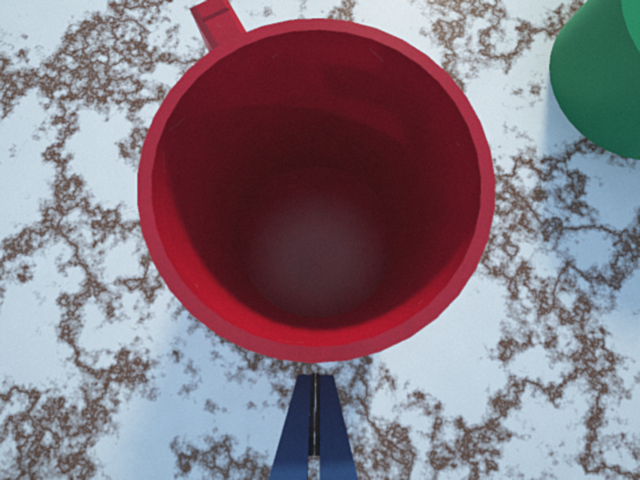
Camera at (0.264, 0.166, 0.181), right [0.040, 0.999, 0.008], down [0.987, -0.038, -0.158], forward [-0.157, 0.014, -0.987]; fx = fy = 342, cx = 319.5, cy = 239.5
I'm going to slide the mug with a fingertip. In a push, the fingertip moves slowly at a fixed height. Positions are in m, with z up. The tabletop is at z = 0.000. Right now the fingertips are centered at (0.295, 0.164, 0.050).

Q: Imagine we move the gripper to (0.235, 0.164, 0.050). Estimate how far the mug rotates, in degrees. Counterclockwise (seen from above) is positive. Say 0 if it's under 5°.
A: 0

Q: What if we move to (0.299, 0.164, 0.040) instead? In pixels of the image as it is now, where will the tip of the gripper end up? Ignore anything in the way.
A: (315, 384)

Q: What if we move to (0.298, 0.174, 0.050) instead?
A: (342, 387)

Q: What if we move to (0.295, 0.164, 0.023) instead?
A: (315, 366)

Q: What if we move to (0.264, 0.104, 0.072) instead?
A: (118, 300)
